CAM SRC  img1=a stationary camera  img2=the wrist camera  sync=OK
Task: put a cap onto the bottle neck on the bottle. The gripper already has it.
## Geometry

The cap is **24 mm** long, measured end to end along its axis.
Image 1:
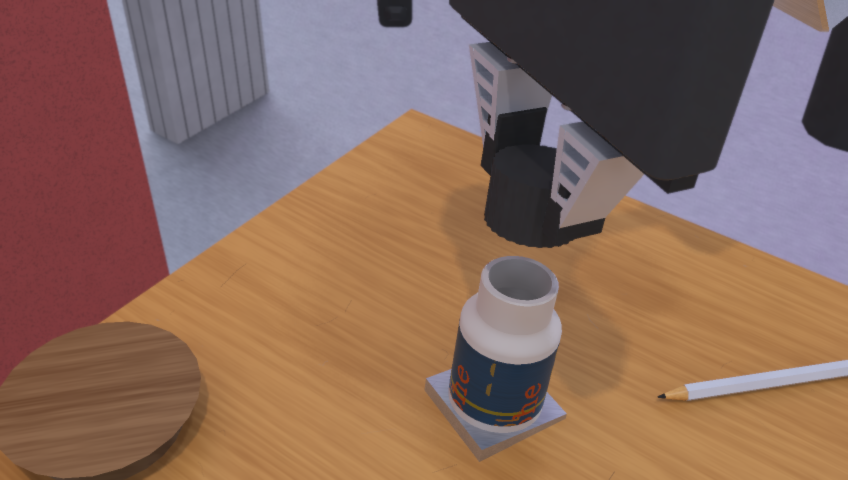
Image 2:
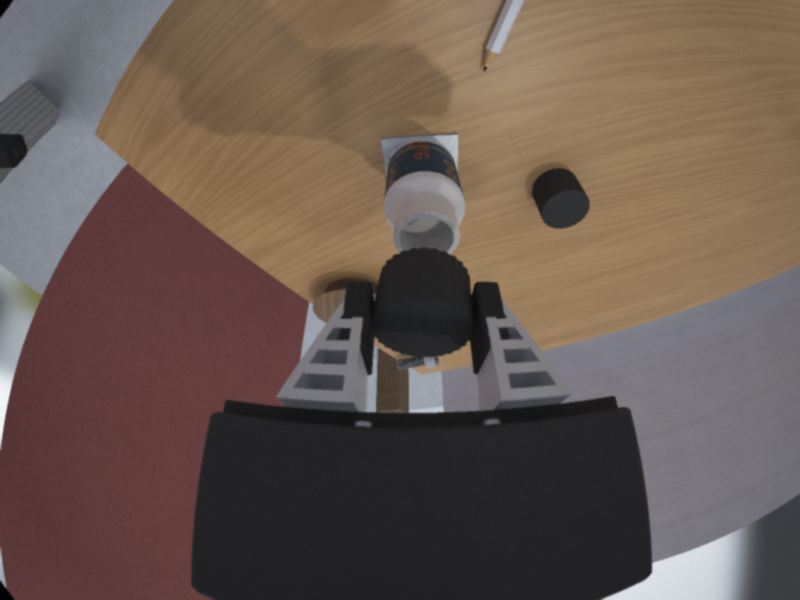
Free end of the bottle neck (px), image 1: x=520, y=279
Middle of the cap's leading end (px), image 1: x=531, y=222
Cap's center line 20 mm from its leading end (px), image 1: x=540, y=174
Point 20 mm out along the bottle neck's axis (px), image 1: x=528, y=238
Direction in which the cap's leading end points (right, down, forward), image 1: [-0.10, 0.85, 0.52]
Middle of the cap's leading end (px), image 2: x=424, y=281
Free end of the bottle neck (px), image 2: x=426, y=239
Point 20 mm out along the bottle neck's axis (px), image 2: x=428, y=272
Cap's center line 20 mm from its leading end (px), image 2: x=422, y=323
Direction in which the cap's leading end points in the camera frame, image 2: [0.08, -0.76, 0.64]
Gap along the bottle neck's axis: 26 mm
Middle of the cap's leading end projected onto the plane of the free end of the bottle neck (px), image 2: x=422, y=237
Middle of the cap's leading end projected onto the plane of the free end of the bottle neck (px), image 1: x=519, y=275
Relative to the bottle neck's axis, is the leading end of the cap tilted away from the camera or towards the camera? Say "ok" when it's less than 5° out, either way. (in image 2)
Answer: ok
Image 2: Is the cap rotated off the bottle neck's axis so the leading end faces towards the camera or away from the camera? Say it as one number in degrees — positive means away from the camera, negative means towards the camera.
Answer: 3
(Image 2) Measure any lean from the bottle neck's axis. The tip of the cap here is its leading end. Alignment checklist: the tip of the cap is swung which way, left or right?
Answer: right
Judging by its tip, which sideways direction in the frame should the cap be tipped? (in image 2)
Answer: Left
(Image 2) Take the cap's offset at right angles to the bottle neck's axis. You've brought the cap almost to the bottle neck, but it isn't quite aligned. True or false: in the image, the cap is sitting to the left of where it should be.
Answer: True
